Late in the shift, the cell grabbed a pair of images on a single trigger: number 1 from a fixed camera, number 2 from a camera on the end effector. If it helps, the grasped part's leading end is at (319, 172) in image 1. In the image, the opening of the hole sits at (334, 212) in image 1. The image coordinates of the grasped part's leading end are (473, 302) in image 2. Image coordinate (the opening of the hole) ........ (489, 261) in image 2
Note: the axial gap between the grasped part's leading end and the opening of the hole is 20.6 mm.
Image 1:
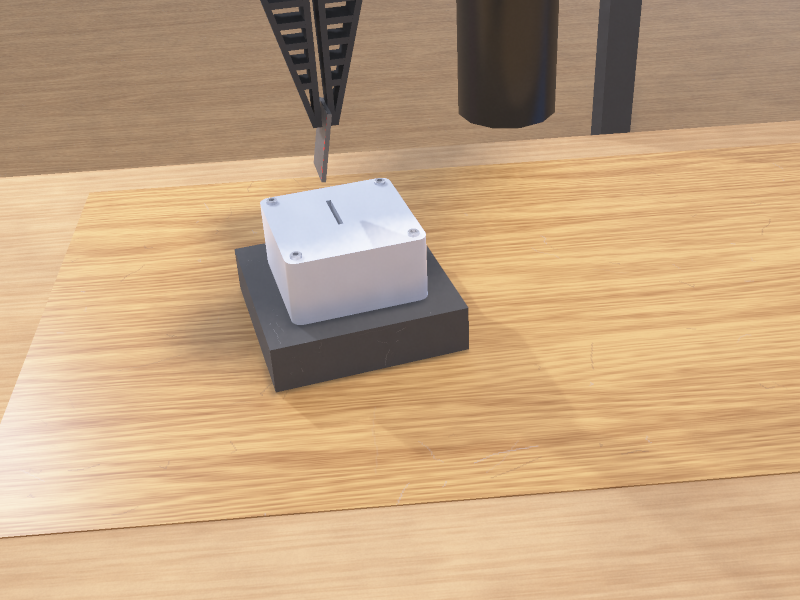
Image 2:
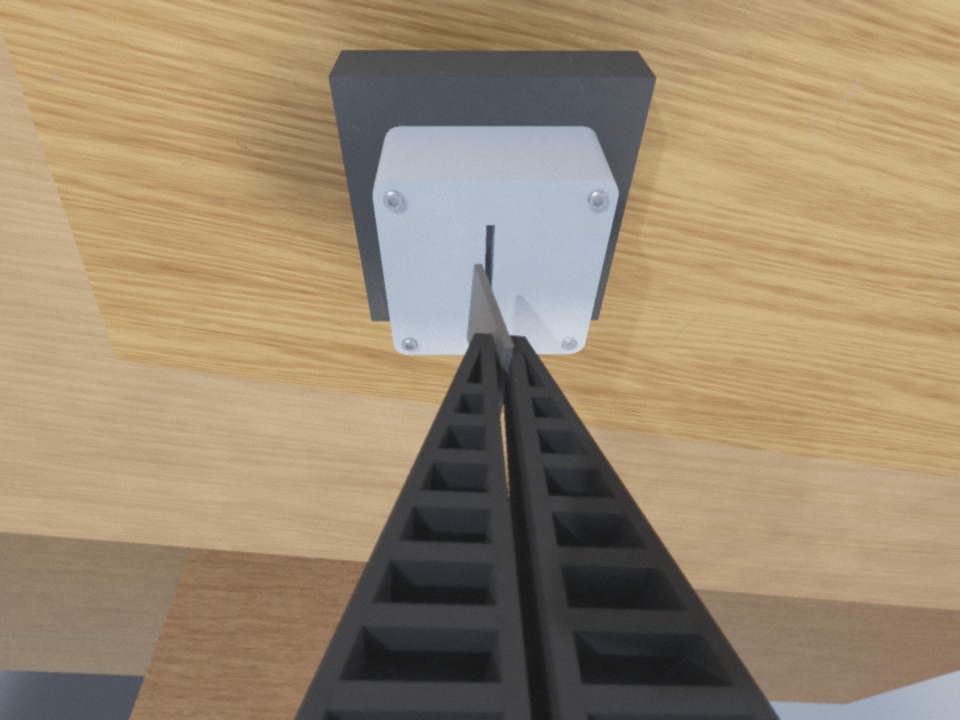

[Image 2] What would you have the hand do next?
Swing the grasped part's back end 11° left and 3° away from the camera, pivoting on its leading end. Twist it 5° counterclockwise, as seen from its back end. Move the grasped part 4.8 mm right and 2.0 mm away from the camera. Then slide it straight in.
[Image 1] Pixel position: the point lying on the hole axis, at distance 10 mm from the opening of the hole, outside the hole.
(332, 193)
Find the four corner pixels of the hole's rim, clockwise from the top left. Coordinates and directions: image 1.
(325, 200), (330, 200), (343, 223), (338, 224)
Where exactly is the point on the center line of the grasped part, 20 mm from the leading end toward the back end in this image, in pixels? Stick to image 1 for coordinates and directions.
(323, 131)
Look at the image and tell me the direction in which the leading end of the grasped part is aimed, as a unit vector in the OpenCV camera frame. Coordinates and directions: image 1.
[-0.11, 0.88, 0.46]
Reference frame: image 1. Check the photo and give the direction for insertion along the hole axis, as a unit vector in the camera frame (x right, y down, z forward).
[0.04, 0.83, 0.56]
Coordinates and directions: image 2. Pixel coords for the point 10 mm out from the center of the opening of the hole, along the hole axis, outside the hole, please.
(490, 282)
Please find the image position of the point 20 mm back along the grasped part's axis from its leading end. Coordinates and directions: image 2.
(490, 352)
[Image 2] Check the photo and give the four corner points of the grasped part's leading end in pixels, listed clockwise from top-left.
(473, 263), (481, 263), (473, 337), (466, 337)
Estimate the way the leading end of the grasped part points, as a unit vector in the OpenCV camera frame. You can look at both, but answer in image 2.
[-0.19, -0.68, 0.71]
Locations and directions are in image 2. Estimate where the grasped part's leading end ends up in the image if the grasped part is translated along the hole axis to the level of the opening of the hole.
(472, 256)
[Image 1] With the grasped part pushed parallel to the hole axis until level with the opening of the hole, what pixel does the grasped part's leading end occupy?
(323, 212)
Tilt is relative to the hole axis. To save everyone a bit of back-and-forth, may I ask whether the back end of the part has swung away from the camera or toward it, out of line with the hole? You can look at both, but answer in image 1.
Away
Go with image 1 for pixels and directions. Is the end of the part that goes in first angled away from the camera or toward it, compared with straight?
toward
